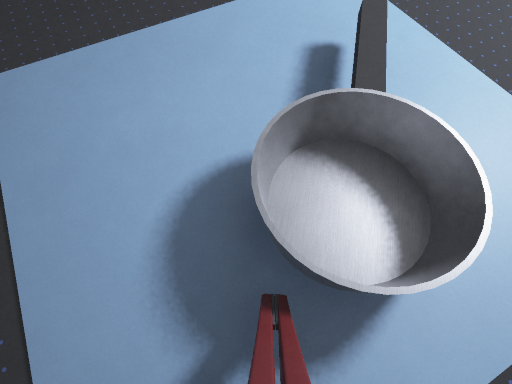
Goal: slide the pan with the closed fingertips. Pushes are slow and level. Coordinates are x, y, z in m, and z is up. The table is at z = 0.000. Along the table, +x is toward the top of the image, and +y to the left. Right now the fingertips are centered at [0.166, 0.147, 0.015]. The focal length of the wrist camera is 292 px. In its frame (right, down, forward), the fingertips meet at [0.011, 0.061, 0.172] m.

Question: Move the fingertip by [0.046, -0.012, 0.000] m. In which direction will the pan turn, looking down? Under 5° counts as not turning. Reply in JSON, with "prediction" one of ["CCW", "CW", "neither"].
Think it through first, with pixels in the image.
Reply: The push goes from [274, 296] to [289, 223].
In the image, it goes mostly up.
The center of mass is at [354, 182].
The push's line passes left of the center of mass.
Pushing up, left of the center of mass, turns it clockwise.
Answer: {"prediction": "CW"}
